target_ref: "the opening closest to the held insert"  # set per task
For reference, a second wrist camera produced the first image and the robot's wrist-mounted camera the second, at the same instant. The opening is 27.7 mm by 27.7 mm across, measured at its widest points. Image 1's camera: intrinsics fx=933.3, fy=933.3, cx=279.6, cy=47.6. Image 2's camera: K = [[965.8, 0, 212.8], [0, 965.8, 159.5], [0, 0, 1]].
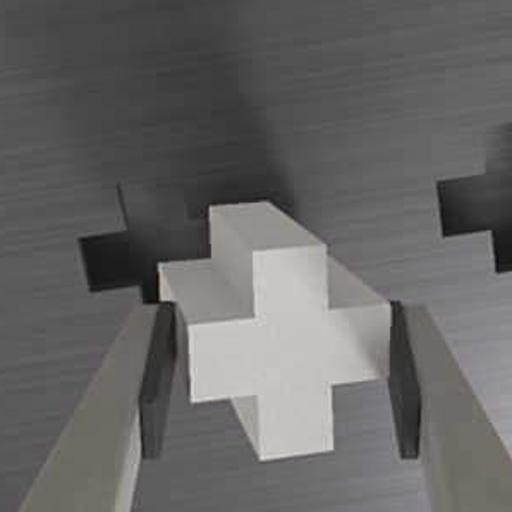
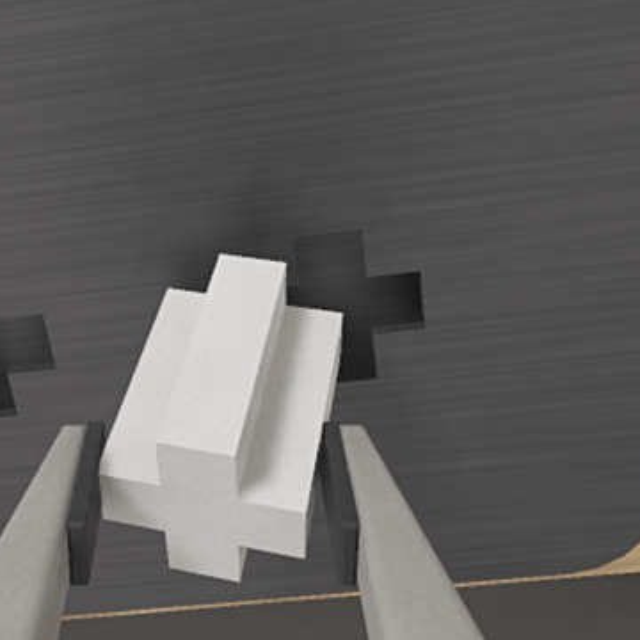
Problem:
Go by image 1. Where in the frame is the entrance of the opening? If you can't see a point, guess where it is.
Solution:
(163, 253)
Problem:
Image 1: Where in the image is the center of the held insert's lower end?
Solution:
(241, 285)
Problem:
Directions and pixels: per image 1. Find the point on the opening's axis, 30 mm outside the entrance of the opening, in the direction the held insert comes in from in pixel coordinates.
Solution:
(146, 355)
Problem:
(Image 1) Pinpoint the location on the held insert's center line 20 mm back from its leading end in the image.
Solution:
(269, 320)
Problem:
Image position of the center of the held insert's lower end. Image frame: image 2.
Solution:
(253, 323)
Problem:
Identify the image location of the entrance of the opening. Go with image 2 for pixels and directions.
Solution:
(336, 309)
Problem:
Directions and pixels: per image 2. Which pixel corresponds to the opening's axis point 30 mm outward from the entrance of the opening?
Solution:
(354, 425)
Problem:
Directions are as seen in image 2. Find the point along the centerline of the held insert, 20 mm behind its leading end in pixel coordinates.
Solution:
(224, 427)
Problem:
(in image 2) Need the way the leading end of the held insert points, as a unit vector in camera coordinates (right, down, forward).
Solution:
[0.23, -0.58, 0.78]
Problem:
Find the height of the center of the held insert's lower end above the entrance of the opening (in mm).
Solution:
8 mm
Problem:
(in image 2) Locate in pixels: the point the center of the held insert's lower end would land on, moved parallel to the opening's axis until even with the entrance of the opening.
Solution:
(254, 298)
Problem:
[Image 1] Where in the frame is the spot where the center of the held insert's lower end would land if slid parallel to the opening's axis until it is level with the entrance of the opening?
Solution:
(241, 261)
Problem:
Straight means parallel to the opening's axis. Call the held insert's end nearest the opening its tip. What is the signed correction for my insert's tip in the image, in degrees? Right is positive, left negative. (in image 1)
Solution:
10°
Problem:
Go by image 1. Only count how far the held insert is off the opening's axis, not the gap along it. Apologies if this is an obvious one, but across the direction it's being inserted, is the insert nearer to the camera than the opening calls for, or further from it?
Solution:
further
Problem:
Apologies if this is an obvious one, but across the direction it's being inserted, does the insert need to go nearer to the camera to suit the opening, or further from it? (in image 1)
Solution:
nearer
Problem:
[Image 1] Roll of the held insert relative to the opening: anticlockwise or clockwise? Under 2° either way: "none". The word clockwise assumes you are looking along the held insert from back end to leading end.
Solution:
Clockwise
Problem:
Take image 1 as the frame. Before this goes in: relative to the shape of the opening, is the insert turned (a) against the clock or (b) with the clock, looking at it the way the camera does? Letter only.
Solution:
b
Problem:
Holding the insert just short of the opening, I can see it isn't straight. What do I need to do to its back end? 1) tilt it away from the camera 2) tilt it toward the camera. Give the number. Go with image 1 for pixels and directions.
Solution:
1
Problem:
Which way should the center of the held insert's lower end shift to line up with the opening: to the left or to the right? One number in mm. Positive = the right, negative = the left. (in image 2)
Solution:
13
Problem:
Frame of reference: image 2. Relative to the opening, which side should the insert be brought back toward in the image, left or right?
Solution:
Right
